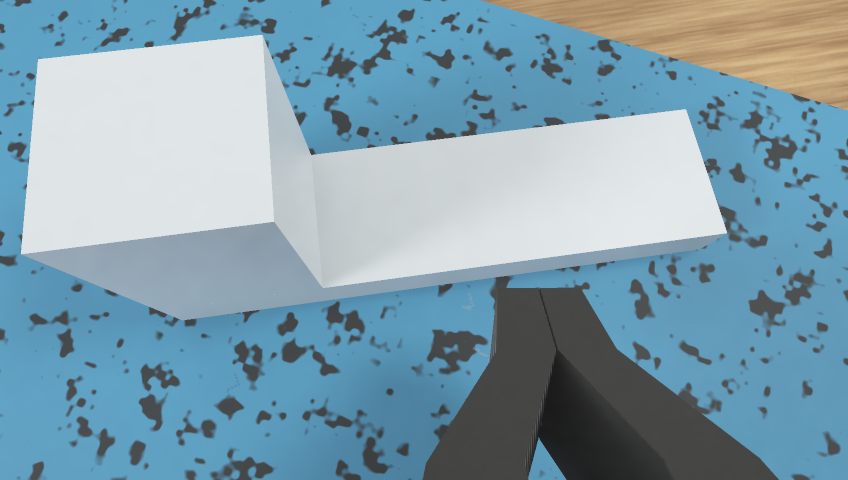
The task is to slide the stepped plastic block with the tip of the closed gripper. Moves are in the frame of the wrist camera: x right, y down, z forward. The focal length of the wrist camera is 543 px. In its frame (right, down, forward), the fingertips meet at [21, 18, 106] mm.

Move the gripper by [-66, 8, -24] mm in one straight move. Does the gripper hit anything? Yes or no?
No

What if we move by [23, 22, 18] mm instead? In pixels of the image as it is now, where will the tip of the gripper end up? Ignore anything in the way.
[614, 417]
